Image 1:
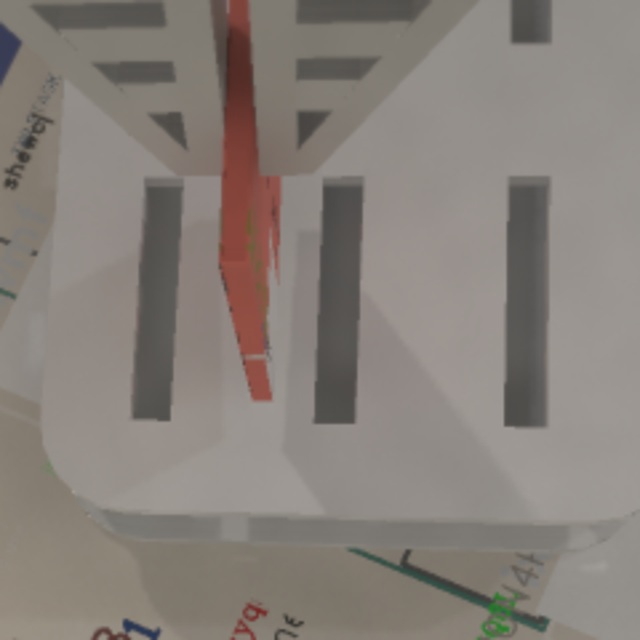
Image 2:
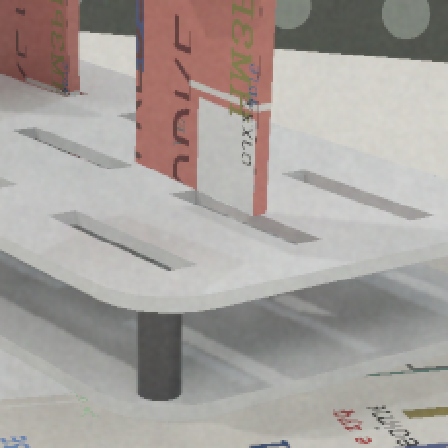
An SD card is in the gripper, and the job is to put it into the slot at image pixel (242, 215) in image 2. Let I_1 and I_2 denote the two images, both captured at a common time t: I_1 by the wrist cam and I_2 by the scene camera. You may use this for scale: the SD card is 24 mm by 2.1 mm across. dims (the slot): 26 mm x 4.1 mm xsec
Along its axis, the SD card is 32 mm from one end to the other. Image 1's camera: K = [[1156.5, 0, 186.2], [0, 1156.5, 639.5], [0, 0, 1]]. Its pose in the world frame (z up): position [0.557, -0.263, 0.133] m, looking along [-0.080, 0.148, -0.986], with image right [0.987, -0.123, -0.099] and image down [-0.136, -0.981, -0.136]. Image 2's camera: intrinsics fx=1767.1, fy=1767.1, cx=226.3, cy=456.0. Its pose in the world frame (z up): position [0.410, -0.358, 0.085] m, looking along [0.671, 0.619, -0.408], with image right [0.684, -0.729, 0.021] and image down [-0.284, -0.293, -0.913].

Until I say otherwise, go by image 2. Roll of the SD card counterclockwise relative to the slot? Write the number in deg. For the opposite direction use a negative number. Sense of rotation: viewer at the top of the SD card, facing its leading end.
0.4
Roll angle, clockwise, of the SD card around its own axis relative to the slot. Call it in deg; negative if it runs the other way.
-0.4
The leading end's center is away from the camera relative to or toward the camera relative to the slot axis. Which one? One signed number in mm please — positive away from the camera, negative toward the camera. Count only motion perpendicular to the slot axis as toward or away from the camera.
-4.4
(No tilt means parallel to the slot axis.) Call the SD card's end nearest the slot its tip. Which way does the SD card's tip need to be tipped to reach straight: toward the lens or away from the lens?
Toward the lens, by 3.2°.
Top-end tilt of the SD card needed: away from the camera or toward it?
The top end needs tilting 3.2° away from the camera.
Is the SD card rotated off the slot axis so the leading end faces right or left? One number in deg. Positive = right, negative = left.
-0.4
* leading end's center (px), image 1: [267, 279]
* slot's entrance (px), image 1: [339, 298]
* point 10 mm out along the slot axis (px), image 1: [342, 251]
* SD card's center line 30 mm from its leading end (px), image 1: [241, 112]
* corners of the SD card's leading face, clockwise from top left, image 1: [260, 161], [282, 160], [274, 401], [252, 401]
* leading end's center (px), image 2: [198, 187]
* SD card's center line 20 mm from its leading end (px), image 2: [202, 22]
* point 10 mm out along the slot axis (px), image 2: [244, 136]
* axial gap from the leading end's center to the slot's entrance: 4.7 mm
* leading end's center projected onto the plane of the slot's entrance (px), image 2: [198, 225]
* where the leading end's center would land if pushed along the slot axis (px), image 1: [268, 300]
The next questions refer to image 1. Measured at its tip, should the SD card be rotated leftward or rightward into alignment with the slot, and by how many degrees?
Leftward, 1.7°
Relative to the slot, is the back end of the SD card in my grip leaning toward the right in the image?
No
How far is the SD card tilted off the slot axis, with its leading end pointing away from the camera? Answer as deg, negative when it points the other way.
2.7
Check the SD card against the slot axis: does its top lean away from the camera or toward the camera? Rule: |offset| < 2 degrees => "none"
toward
